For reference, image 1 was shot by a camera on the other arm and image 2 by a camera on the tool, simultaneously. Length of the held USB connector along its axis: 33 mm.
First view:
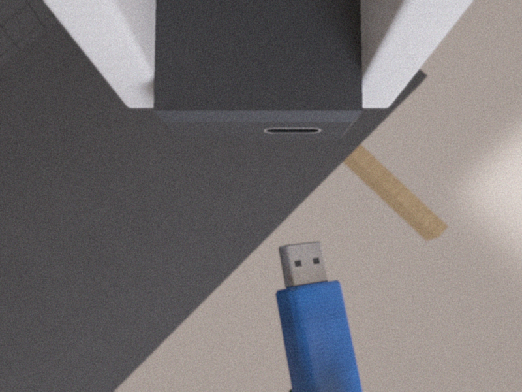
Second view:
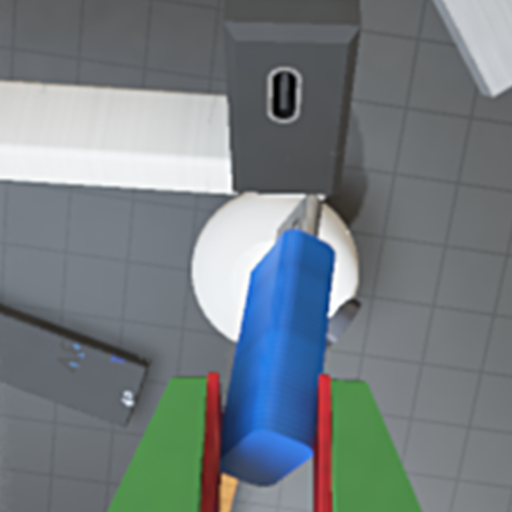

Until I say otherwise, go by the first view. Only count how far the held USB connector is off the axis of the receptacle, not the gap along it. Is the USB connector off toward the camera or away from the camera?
away from the camera
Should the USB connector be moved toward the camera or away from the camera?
toward the camera
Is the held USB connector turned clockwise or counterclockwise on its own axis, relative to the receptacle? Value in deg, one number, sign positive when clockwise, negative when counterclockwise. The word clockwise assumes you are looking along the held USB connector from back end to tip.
+28
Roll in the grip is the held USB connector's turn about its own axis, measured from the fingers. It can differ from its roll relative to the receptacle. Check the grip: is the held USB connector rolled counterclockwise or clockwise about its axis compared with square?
clockwise
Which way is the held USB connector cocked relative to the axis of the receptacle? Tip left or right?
left
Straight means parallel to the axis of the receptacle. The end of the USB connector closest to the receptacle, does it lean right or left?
It leans left.
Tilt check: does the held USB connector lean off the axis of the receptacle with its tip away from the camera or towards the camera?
away
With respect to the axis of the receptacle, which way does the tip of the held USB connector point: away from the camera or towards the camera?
away
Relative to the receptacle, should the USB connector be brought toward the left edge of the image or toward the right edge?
It should be brought toward the left edge.
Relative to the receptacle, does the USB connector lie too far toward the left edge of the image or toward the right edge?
It lies too far toward the right edge.
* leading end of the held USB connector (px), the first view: x=299, y=244
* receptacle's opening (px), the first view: x=292, y=130
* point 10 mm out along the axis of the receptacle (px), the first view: x=292, y=188
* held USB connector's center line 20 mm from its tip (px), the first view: x=322, y=365
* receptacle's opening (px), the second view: x=284, y=95
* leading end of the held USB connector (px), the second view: x=299, y=216
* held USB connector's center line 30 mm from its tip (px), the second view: x=266, y=436
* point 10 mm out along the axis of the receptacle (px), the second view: x=283, y=159
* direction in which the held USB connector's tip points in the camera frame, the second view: [0.11, -0.80, 0.59]
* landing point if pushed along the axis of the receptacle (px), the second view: x=299, y=89
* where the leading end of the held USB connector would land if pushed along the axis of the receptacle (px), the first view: x=298, y=133
